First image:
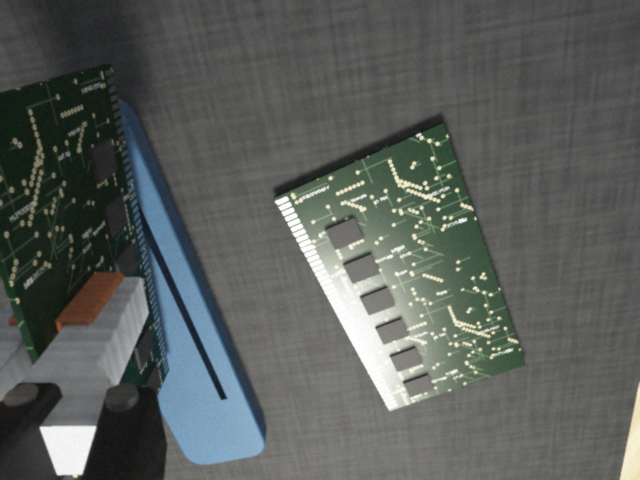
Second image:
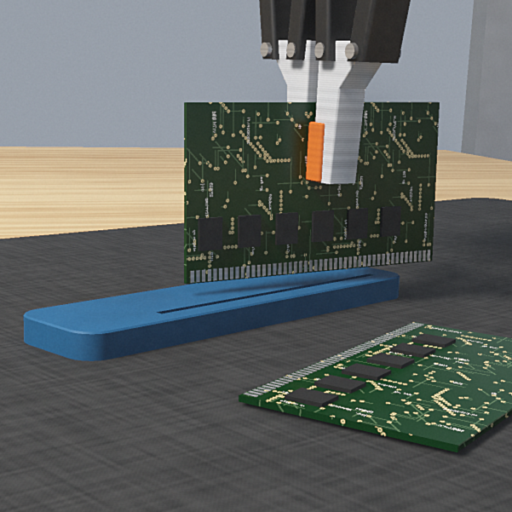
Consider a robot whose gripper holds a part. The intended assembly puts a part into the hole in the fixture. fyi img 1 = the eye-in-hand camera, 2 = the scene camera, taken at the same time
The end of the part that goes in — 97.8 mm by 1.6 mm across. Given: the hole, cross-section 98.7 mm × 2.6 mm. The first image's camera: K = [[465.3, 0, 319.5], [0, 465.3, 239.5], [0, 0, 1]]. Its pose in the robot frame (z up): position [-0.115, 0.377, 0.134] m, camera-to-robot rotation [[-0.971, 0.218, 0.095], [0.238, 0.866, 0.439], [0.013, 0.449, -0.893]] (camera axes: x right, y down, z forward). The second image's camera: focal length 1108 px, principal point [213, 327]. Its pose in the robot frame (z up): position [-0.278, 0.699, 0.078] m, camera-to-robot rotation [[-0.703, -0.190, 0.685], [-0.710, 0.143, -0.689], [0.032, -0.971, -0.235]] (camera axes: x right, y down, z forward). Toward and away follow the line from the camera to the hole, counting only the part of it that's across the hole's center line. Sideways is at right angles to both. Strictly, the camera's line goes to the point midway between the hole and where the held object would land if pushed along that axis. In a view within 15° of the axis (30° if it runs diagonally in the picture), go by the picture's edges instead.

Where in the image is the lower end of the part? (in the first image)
[142, 241]
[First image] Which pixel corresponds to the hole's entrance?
[173, 288]
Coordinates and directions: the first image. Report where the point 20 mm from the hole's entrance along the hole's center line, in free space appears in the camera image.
[154, 327]
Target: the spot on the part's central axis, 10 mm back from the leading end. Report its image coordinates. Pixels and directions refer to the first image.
[129, 258]
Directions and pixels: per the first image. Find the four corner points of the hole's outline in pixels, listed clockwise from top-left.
[103, 147], [112, 144], [226, 395], [219, 396]
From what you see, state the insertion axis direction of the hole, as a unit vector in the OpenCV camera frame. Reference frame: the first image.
[-0.01, -0.45, 0.89]
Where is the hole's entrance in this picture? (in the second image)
[276, 291]
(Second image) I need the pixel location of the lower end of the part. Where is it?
[316, 271]
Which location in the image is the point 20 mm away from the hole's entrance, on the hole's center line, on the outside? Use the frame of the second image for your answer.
[279, 228]
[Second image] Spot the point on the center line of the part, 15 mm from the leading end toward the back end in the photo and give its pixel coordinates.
[317, 225]
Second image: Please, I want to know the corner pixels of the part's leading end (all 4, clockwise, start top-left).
[191, 282], [423, 260], [426, 261], [193, 283]
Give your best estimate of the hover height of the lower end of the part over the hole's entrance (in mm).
4.2
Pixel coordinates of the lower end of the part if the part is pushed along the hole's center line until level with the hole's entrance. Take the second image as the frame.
[315, 284]
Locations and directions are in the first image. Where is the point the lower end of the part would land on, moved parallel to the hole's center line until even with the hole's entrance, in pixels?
[147, 235]
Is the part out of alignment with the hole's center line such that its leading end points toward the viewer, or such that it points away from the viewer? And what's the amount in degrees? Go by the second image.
1.5° toward
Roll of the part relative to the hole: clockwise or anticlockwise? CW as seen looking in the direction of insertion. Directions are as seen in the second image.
clockwise
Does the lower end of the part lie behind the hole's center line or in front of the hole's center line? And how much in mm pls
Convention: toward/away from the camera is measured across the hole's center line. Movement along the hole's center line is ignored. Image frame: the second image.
15.4 mm behind
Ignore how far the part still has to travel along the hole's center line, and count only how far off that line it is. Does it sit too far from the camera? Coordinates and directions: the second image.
Yes.
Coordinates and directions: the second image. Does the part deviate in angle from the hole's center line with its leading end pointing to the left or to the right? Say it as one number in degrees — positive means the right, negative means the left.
+1.7
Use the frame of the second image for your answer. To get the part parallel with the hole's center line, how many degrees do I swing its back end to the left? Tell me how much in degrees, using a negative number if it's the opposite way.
-1.7
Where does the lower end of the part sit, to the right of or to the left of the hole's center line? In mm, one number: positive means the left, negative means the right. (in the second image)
-12.5
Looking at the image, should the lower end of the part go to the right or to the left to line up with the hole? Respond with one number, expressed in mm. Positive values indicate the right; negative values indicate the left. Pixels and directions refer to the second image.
-12.5
